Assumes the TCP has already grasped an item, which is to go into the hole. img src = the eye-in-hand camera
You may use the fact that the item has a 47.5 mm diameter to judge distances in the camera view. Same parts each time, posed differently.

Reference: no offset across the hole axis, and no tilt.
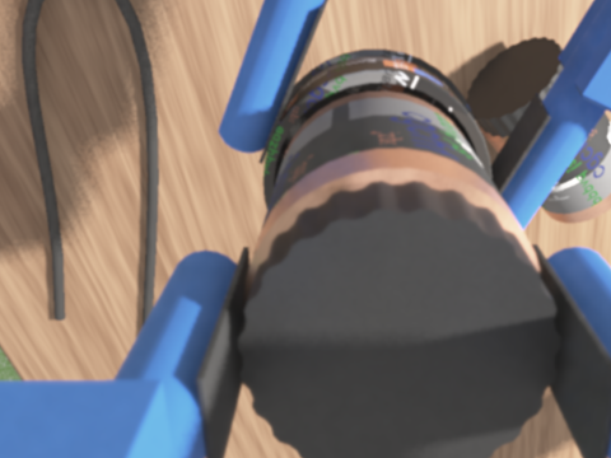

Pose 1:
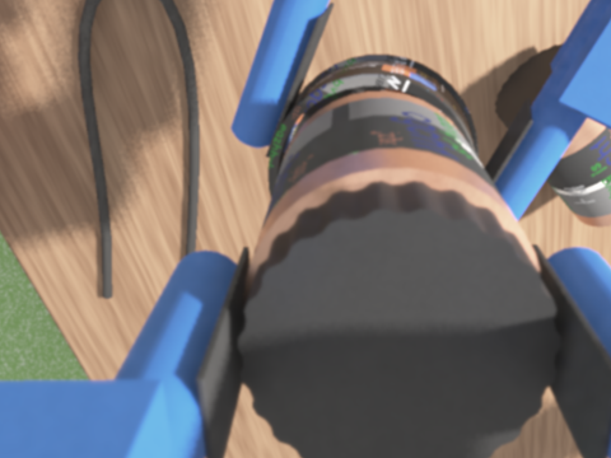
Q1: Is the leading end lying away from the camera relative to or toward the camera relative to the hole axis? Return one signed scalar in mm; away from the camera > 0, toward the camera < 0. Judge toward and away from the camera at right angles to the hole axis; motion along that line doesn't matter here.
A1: -3

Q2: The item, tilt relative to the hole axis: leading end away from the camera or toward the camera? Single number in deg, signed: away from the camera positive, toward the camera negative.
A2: 1

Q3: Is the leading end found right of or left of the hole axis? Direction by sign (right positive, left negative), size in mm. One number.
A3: 2

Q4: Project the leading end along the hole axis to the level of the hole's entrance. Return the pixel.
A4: x=380, y=172

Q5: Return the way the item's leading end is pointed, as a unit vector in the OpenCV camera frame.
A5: [0.00, -0.43, 0.90]

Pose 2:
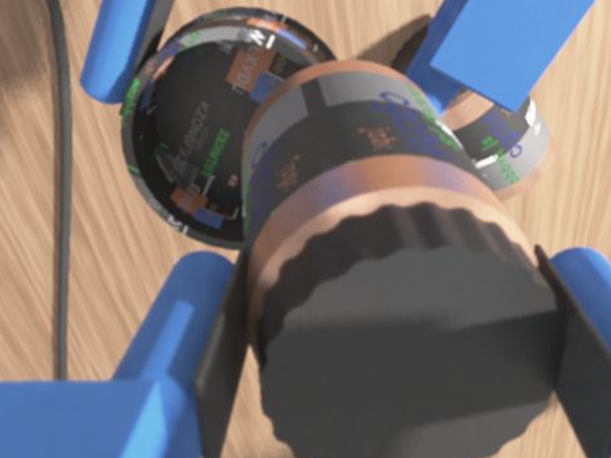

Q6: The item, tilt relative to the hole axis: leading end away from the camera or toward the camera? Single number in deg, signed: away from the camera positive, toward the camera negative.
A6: -4

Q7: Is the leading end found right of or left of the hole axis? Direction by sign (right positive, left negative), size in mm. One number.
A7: 25

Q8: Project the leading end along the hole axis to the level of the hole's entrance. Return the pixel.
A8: x=343, y=151

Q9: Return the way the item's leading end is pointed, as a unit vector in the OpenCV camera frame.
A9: [-0.14, -0.56, 0.82]

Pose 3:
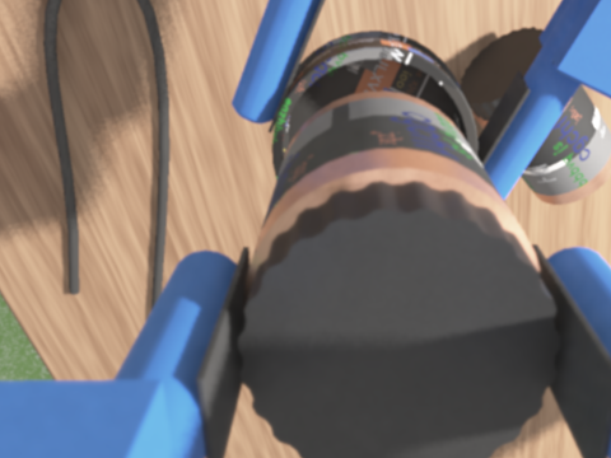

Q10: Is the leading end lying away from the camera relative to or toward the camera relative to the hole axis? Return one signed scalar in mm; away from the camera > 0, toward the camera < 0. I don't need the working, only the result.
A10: 2

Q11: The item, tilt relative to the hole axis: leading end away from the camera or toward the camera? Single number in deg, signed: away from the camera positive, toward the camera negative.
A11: 0

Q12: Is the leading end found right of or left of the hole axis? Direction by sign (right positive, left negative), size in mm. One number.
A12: 0

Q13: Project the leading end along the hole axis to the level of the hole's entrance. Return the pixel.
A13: x=374, y=164

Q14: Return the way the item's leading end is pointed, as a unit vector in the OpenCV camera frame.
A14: [0.00, -0.43, 0.90]

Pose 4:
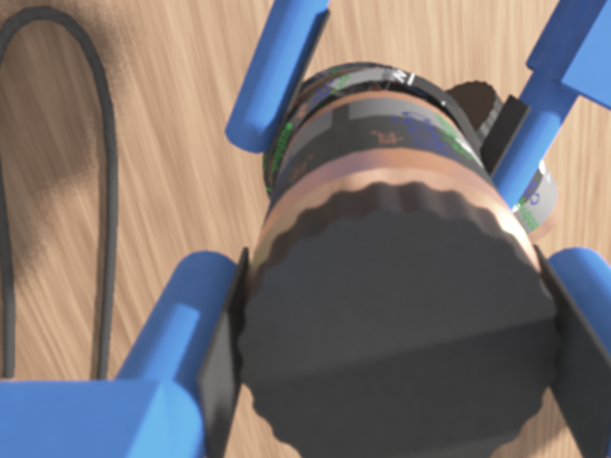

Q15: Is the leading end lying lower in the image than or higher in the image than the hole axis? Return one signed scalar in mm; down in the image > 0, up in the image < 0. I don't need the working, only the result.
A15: 0

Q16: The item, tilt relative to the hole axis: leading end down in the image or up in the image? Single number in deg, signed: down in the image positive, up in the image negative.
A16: -8

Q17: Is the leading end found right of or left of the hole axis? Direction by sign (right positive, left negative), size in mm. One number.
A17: -3

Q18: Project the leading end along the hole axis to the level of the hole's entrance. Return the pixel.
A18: x=367, y=180

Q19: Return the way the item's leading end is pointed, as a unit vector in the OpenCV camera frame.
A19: [0.00, -0.43, 0.90]

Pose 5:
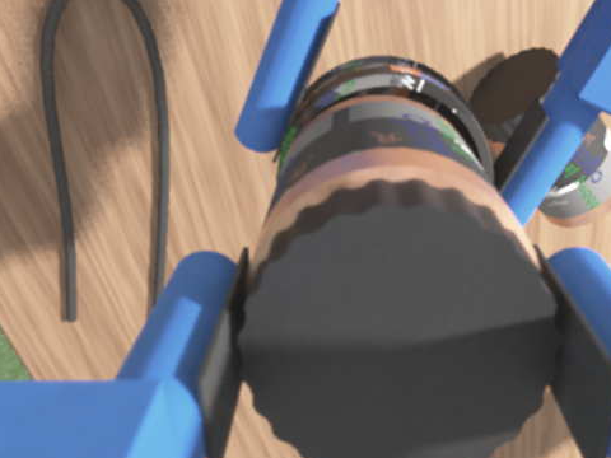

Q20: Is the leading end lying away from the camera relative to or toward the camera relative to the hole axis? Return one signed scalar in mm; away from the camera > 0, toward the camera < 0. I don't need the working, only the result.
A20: -1

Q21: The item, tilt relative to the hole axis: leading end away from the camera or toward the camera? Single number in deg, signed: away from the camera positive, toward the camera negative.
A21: 0

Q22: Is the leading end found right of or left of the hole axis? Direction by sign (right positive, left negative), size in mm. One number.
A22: -2

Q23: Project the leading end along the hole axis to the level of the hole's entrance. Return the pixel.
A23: x=375, y=182

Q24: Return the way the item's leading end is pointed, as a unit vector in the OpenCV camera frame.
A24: [0.00, -0.41, 0.91]

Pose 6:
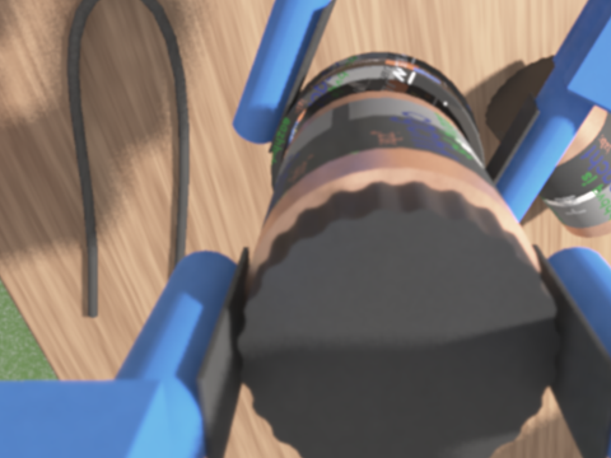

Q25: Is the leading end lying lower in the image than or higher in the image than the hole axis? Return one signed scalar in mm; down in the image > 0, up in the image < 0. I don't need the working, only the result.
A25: 0

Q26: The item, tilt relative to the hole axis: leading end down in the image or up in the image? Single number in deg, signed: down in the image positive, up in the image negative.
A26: -3

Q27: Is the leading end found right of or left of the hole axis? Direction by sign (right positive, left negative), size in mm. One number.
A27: 1

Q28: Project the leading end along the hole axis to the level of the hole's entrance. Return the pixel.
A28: x=378, y=176

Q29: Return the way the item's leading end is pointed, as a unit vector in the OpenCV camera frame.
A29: [0.00, -0.43, 0.90]

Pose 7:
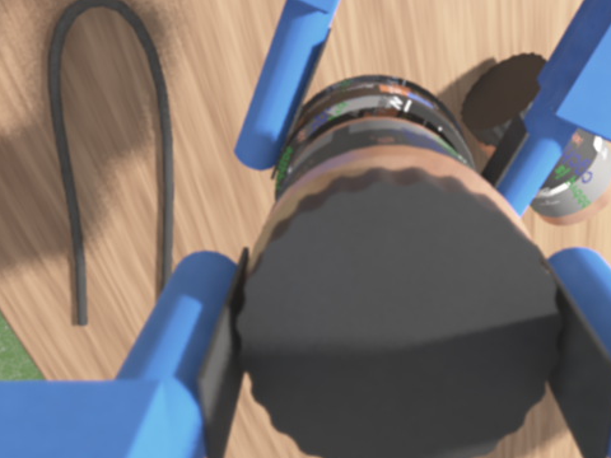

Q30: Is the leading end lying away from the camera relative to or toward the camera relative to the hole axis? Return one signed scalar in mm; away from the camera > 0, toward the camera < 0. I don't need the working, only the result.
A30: -3

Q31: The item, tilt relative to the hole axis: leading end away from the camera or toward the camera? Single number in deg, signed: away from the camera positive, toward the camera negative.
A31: 6

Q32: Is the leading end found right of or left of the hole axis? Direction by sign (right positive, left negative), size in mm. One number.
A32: 0

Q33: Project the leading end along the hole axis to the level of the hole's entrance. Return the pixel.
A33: x=374, y=191

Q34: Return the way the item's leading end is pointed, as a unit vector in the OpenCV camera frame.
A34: [0.01, -0.32, 0.95]
